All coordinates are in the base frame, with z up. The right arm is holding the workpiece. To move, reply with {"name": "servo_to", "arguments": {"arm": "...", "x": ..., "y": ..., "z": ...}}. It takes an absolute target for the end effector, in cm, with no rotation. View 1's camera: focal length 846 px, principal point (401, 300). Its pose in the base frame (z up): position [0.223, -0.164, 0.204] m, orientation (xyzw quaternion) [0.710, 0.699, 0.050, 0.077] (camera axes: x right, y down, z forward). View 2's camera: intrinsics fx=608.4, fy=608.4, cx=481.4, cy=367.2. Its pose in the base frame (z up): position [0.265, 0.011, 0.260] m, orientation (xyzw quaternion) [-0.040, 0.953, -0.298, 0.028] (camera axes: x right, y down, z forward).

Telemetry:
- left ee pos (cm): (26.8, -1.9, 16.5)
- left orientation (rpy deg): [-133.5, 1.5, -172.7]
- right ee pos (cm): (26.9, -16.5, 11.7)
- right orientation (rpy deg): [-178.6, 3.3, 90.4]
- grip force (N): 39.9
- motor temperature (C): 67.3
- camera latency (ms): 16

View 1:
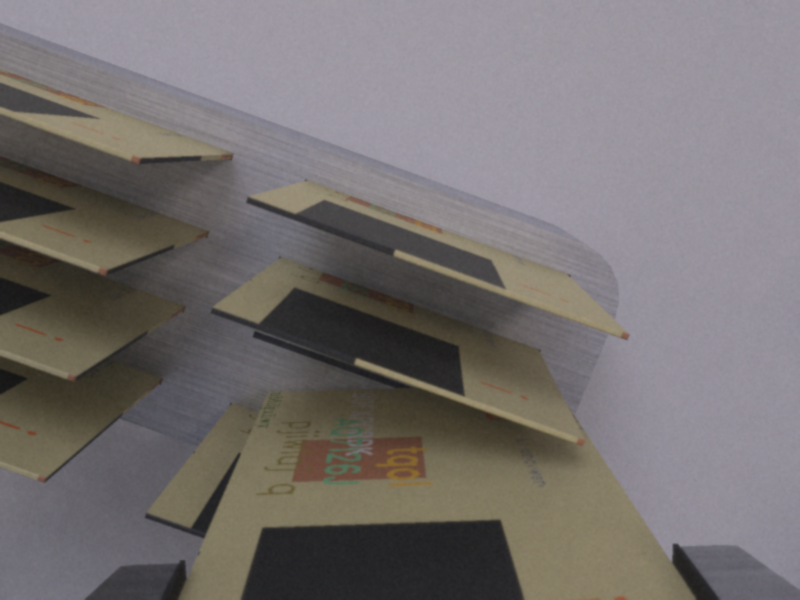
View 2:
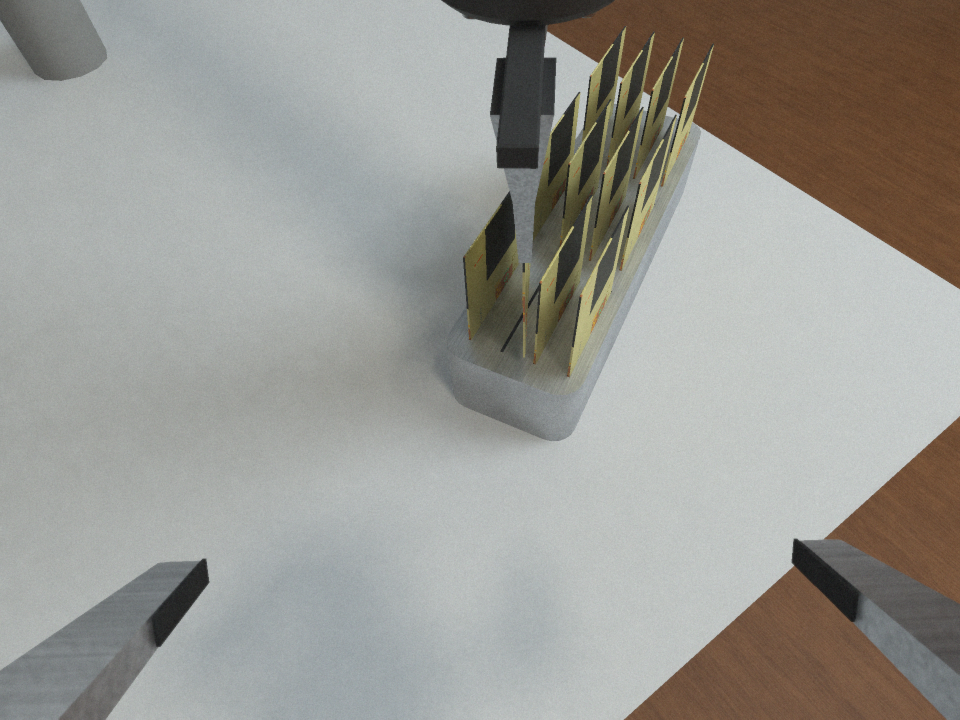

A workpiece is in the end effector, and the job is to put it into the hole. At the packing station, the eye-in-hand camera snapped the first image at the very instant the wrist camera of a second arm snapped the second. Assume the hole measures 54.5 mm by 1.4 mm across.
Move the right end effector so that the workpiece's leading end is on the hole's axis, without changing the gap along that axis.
{"name": "servo_to", "arguments": {"arm": "right", "x": 26.9, "y": -17.1, "z": 11.7}}

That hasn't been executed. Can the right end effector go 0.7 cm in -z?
{"name": "servo_to", "arguments": {"arm": "right", "x": 26.9, "y": -16.5, "z": 11.0}}

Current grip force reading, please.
39.9 N
